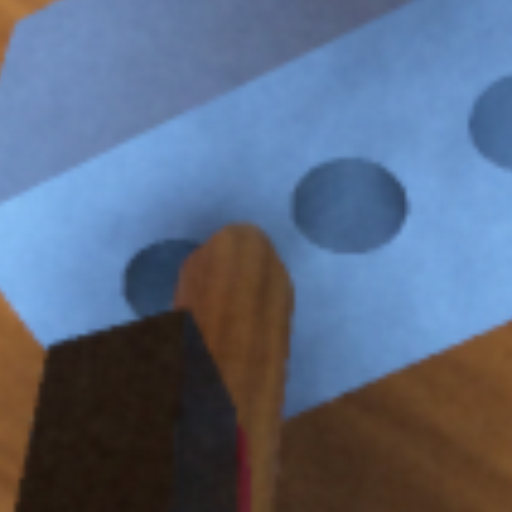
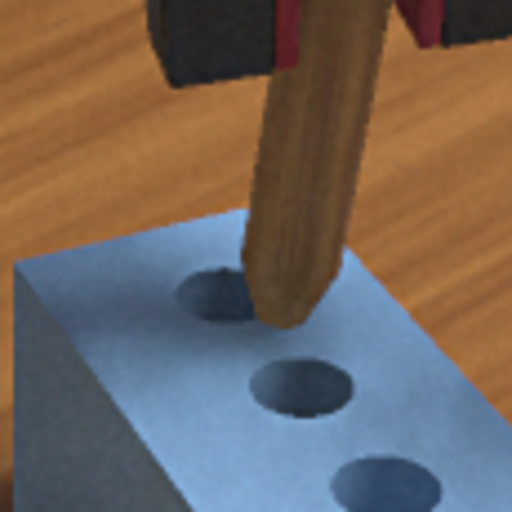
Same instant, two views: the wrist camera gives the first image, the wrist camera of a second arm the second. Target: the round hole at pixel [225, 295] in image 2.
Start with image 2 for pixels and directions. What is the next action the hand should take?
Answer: Swing the gripped cylinder's rear end 5° left and 5° to the near side, pivoting on its tip. Move the gripped cylinder 5.4 mm left and 5.9 mm to the far side. Then slide it straight in.
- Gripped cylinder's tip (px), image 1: (243, 246)
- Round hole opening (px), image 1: (178, 286)
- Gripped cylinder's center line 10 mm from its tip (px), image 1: (229, 330)
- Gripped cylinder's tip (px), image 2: (281, 316)
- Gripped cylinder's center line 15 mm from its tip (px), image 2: (306, 170)
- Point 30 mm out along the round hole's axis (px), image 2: (244, 7)
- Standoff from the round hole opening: 1.7 mm
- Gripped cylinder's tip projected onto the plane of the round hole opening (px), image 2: (279, 331)
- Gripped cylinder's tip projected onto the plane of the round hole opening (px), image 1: (243, 232)
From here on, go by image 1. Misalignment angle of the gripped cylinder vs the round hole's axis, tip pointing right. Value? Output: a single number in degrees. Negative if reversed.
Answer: 5
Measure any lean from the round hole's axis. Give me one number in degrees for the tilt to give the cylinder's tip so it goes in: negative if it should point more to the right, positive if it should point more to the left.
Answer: +5°
